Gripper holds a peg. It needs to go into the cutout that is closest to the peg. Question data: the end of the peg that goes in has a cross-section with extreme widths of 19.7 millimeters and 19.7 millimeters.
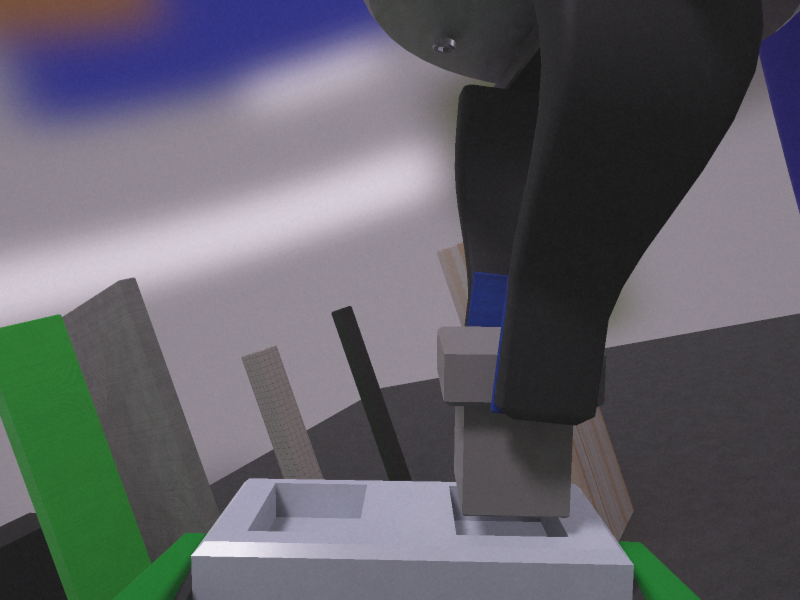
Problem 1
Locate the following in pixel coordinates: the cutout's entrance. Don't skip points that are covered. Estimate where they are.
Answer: (503, 509)
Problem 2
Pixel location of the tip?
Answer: (506, 493)
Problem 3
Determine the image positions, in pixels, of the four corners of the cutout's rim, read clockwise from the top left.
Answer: (448, 486), (542, 487), (568, 537), (456, 534)
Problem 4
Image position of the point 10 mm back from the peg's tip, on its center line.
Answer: (507, 445)
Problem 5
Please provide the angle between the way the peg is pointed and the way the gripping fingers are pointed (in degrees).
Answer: 7
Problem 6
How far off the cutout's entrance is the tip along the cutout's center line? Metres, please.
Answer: 0.0045 m
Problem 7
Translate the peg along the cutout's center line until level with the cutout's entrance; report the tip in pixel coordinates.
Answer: (505, 515)
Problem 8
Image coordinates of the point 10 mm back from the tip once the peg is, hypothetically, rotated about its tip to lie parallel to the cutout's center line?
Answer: (507, 445)
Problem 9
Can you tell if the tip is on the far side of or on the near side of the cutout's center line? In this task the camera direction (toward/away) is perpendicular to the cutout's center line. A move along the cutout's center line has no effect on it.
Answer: Near side
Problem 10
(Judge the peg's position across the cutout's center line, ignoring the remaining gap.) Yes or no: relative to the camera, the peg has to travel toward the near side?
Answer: No
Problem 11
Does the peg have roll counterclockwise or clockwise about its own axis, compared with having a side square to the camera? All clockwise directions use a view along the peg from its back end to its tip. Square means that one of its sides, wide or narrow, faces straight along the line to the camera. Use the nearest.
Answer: Counterclockwise
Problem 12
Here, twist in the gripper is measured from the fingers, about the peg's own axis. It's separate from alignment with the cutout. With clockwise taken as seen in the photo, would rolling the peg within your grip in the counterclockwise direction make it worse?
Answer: No
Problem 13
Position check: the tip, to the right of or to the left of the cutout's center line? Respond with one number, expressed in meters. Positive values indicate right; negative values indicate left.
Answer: +0.0006
